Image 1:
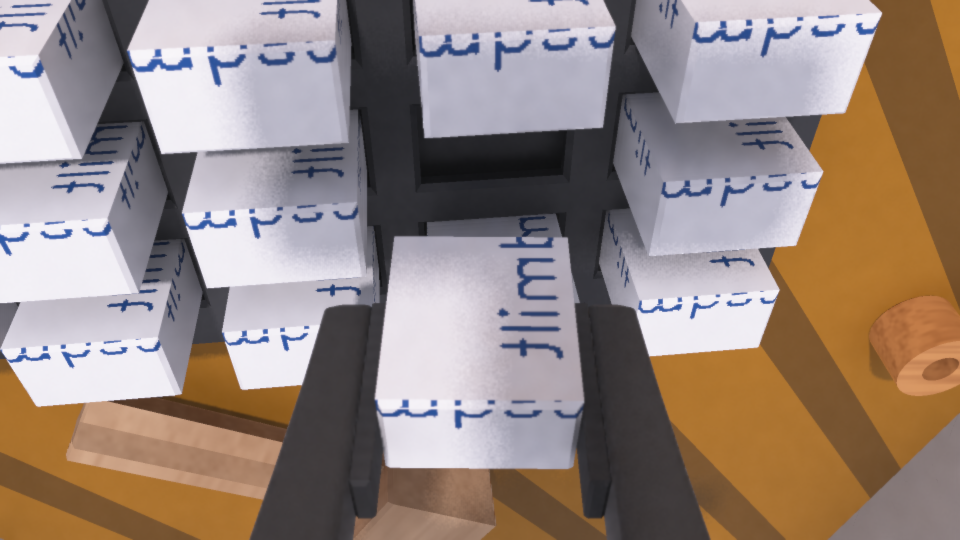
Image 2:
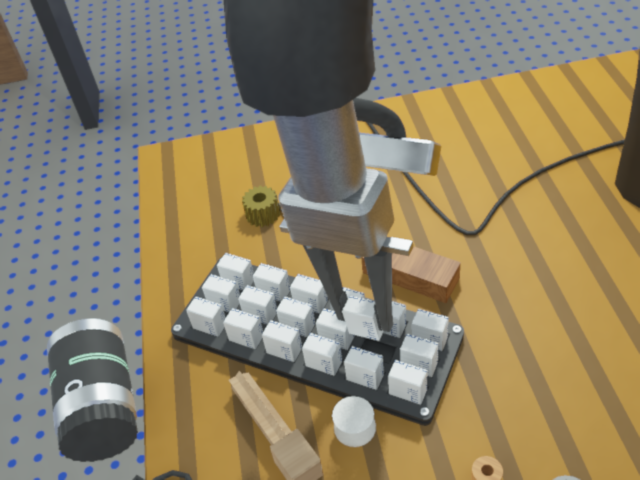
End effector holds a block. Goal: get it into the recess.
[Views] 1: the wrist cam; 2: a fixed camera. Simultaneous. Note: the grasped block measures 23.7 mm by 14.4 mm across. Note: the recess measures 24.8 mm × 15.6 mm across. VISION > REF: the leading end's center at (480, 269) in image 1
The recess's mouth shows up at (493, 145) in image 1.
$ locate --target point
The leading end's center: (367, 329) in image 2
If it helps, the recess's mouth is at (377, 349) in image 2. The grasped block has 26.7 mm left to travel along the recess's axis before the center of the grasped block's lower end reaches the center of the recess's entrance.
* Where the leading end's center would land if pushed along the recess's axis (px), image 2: (369, 350)
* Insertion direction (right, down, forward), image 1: [-0.10, -0.69, 0.72]
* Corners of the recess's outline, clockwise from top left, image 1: (416, 109), (571, 100), (564, 178), (421, 187)
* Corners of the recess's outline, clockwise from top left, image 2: (365, 336), (396, 346), (388, 362), (358, 352)
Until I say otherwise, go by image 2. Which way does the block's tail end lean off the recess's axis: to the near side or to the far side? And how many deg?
Far side, 1°
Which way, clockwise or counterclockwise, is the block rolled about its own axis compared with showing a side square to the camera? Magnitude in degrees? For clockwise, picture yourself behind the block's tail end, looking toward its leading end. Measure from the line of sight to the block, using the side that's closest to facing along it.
Clockwise, 35°
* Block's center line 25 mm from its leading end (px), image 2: (361, 309)
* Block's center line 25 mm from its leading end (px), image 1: (479, 416)
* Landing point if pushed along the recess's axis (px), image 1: (464, 160)
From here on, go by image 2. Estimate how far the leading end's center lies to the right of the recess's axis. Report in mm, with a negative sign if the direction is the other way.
-5.6
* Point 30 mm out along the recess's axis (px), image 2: (375, 326)
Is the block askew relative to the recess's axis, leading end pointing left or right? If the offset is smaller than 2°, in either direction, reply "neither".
Right
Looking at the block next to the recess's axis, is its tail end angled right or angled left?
Left
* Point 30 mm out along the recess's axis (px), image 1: (518, 269)
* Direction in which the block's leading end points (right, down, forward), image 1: [0.01, -0.72, 0.70]
